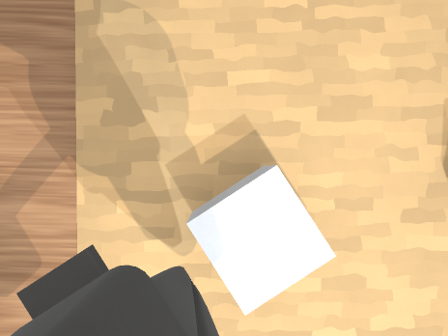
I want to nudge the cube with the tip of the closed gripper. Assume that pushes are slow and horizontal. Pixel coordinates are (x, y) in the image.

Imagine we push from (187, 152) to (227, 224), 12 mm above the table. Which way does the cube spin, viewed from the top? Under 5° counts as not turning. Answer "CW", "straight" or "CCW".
CCW
